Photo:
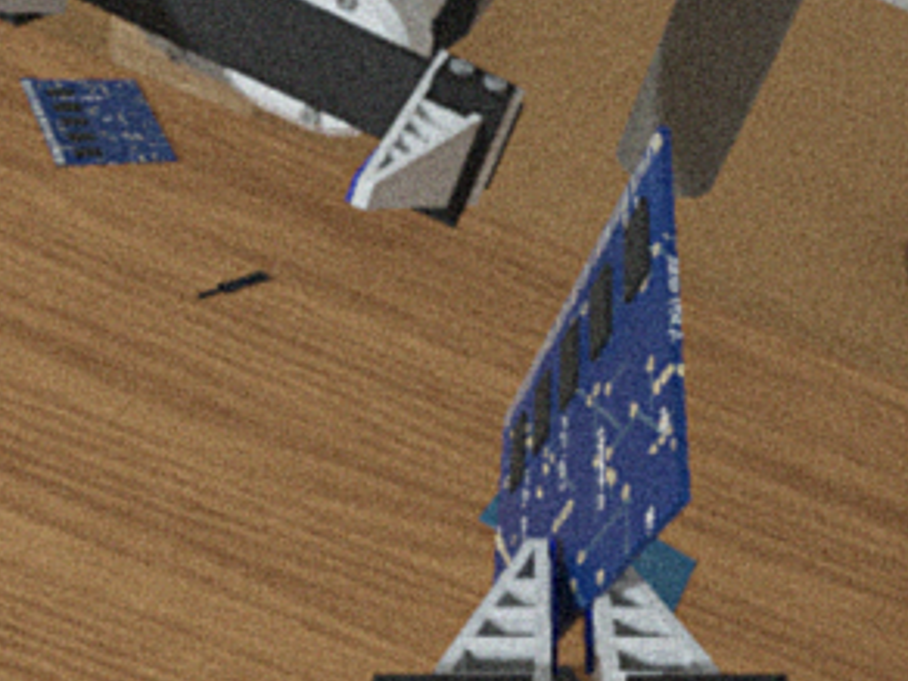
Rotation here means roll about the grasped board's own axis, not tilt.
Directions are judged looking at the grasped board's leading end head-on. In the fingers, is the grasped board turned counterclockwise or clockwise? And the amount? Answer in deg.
counterclockwise, 17.3°

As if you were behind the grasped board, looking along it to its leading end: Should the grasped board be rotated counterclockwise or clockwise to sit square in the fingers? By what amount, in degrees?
counterclockwise, 17.3°

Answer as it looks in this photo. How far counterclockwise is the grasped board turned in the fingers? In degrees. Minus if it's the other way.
-17.3

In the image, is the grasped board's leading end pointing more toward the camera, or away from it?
away
